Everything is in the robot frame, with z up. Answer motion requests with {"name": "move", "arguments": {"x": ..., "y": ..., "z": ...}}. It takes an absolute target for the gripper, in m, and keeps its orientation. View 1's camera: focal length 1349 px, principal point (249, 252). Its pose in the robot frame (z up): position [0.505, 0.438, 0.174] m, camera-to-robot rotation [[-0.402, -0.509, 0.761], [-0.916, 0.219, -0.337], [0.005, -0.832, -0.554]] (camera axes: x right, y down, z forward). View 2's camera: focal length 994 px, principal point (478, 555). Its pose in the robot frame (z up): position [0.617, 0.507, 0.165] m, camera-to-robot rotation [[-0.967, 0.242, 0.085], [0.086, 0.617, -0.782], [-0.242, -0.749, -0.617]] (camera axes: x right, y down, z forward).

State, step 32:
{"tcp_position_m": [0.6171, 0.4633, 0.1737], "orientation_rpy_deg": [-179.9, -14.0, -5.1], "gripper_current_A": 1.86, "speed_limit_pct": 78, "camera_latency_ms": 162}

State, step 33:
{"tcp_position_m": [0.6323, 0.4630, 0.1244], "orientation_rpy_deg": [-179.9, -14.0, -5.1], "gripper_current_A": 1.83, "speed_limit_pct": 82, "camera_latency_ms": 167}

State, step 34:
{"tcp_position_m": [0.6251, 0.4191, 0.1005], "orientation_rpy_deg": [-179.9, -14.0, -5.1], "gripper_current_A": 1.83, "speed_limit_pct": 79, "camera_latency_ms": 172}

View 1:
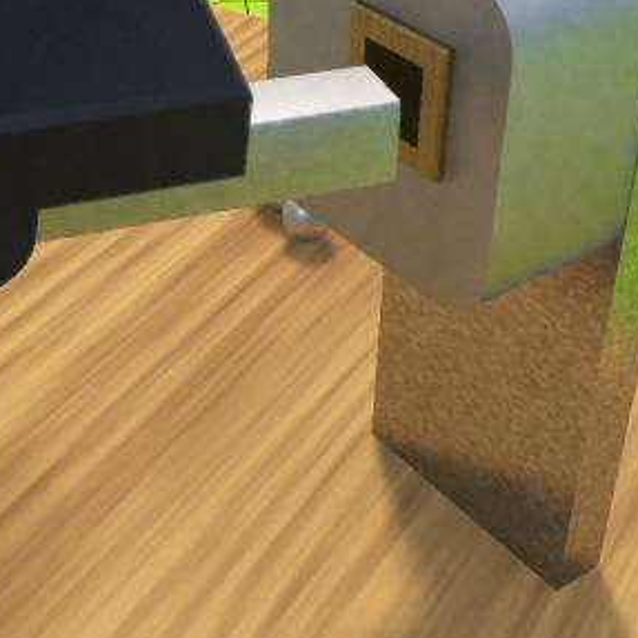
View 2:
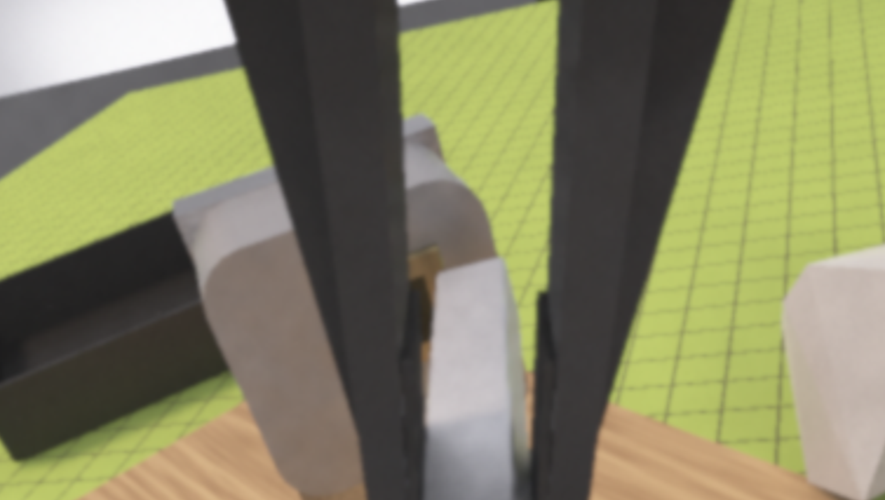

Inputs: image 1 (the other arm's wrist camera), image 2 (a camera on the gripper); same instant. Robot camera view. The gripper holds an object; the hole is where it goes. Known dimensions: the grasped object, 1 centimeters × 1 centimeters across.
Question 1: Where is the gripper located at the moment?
[0.6251, 0.4191, 0.1005]
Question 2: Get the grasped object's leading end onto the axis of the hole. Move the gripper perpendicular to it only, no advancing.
{"name": "move", "arguments": {"x": 0.6355, "y": 0.4212, "z": 0.0967}}
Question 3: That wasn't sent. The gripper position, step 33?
[0.6323, 0.4630, 0.1244]
